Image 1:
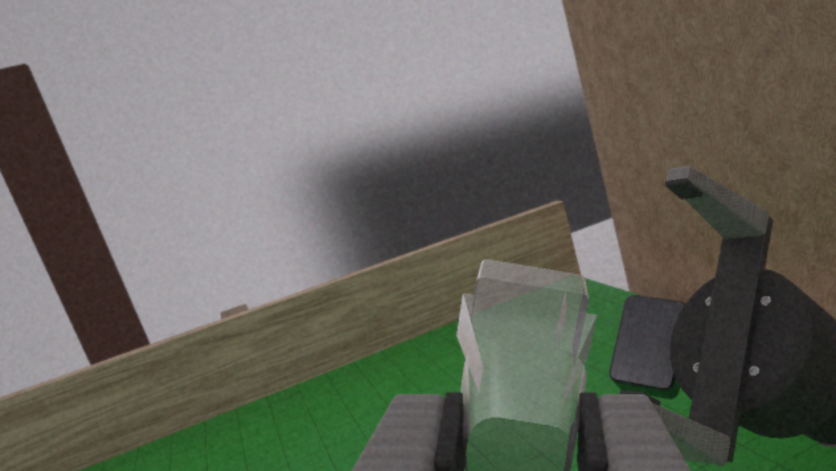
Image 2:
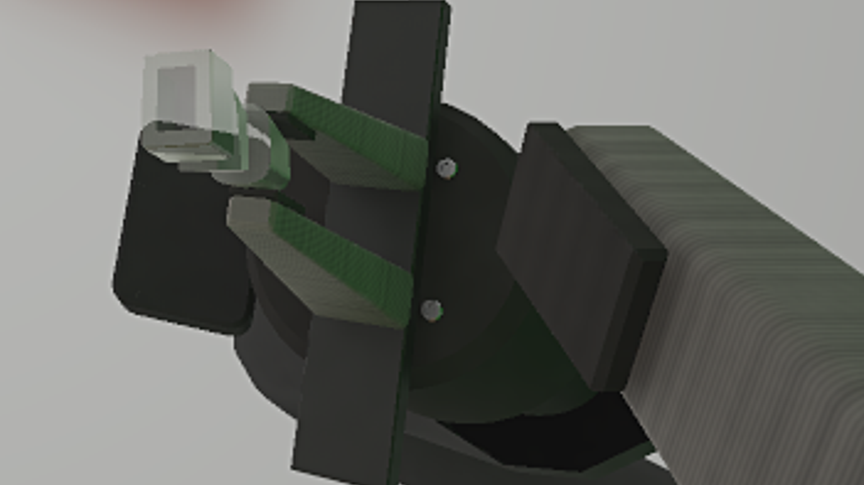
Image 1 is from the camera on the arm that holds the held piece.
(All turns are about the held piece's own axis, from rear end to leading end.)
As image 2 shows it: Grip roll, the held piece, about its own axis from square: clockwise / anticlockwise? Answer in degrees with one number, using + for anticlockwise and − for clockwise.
9

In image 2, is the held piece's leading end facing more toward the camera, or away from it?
toward
